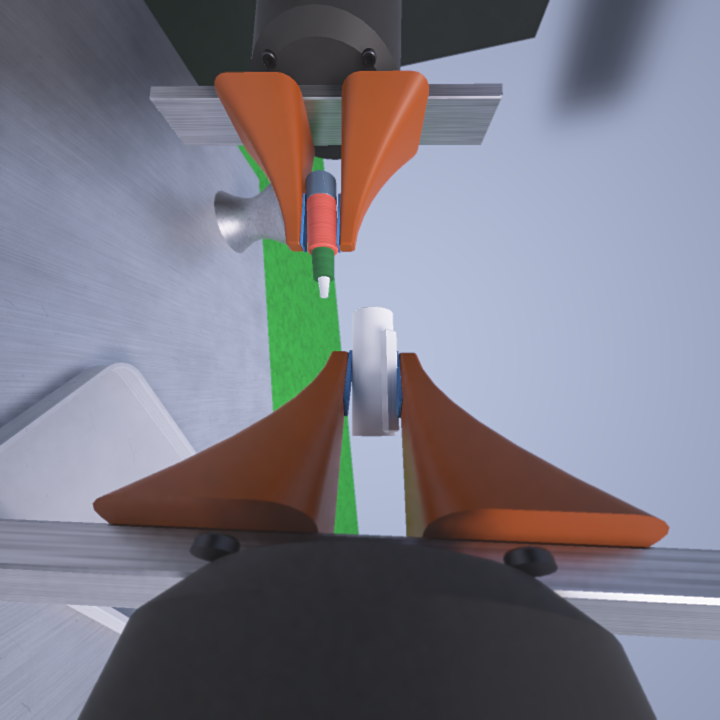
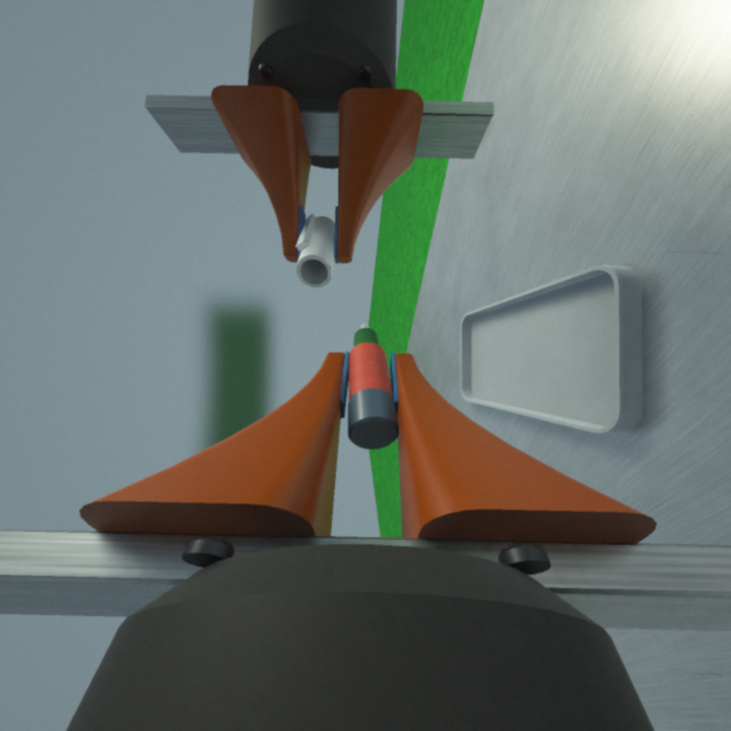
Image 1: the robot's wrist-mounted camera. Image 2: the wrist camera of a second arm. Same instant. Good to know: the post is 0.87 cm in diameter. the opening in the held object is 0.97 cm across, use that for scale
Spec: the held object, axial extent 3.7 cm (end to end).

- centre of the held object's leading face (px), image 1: (372, 314)
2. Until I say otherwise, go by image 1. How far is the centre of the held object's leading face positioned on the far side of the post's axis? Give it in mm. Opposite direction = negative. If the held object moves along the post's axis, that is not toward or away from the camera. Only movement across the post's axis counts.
-16.4
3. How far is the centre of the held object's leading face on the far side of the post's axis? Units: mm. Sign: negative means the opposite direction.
-16.4
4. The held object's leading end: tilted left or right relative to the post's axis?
right
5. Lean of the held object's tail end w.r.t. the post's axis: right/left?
left
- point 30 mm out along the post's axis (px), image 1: (326, 377)
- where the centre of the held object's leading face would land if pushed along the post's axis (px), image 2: (310, 286)
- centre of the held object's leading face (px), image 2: (314, 272)
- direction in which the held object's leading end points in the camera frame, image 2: [0.02, 0.71, -0.70]
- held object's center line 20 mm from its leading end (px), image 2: (319, 247)
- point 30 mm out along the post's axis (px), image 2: (361, 289)
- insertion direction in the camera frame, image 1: [-0.04, -0.99, 0.12]
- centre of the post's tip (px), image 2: (364, 326)
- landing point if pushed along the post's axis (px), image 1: (370, 278)
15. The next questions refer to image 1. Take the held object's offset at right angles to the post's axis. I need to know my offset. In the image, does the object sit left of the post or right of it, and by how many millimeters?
Right of it, 16.0 mm
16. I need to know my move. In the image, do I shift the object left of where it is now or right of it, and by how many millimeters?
Left of it, 16.0 mm
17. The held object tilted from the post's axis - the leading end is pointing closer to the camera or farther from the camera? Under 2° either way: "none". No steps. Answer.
farther
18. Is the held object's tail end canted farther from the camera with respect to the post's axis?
no
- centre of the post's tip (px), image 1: (324, 296)
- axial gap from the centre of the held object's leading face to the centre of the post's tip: 11.7 mm
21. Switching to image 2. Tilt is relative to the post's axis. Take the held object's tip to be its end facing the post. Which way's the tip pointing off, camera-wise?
Away from the camera.
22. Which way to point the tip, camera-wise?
Toward the camera.
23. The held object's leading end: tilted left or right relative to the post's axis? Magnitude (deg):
1° left
